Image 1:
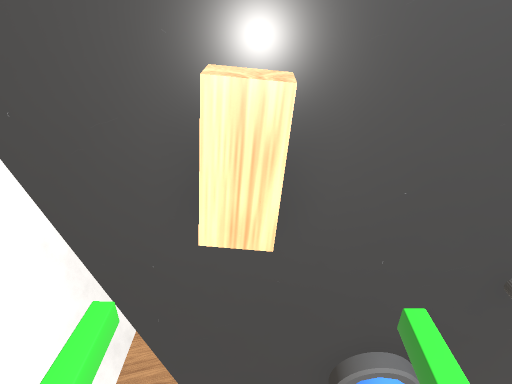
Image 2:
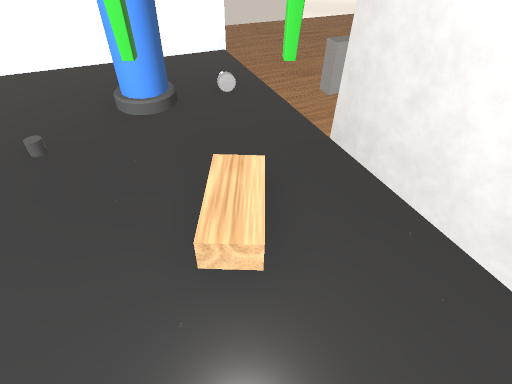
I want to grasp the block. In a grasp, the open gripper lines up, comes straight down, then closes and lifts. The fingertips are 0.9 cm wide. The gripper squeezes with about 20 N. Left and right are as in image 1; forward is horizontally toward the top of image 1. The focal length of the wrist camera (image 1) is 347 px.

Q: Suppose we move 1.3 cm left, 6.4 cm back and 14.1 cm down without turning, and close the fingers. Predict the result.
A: It's held firmly, and lifts cleanly.
